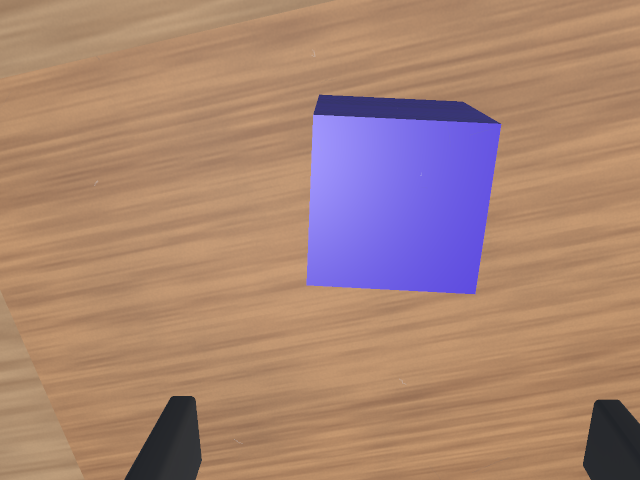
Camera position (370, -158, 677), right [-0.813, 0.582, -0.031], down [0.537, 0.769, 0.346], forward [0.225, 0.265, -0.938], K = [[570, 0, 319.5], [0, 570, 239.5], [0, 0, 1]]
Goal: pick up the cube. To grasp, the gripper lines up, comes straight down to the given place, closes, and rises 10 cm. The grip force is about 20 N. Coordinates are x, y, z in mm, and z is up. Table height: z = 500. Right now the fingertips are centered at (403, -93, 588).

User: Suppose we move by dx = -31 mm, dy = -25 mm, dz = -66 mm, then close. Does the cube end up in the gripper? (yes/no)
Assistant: yes

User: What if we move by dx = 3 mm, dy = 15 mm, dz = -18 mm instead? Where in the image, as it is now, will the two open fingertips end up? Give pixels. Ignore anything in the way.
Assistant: (247, 427) and (572, 430)

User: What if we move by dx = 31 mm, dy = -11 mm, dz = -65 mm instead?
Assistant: (147, 313) and (388, 314)

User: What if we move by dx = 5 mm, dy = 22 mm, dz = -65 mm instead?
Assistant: (280, 348) and (520, 349)

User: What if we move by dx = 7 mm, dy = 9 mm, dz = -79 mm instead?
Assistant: (255, 299) and (481, 300)

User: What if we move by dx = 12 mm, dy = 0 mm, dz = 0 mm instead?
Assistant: (153, 457) and (532, 462)

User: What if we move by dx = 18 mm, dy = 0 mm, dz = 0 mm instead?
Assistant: (129, 472) and (503, 477)

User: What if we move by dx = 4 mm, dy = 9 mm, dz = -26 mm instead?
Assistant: (236, 390) and (546, 393)
